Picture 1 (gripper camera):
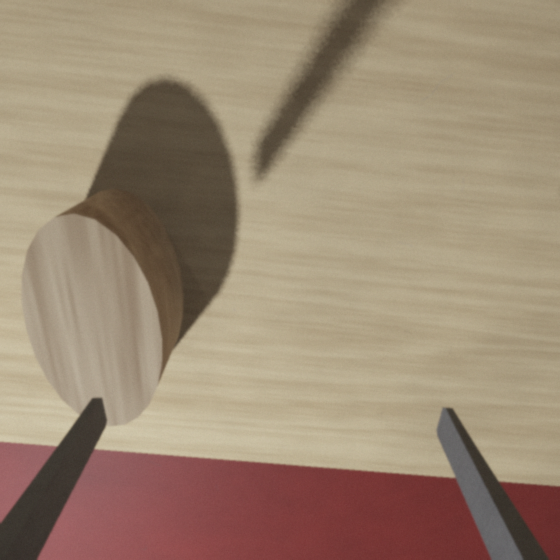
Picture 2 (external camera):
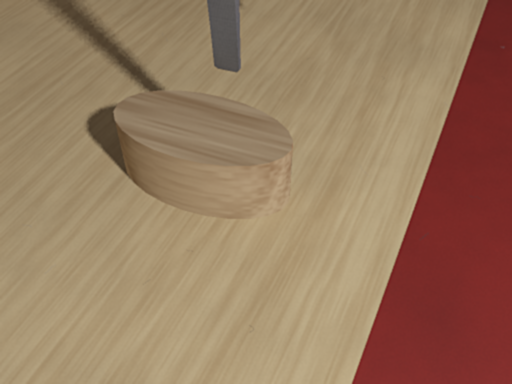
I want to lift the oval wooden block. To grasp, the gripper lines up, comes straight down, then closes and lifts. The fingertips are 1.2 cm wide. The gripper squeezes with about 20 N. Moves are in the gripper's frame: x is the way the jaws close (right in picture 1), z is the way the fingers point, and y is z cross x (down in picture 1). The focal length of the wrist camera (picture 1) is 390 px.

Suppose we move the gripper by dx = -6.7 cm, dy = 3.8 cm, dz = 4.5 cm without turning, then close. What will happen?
It slips out as the fingers close.
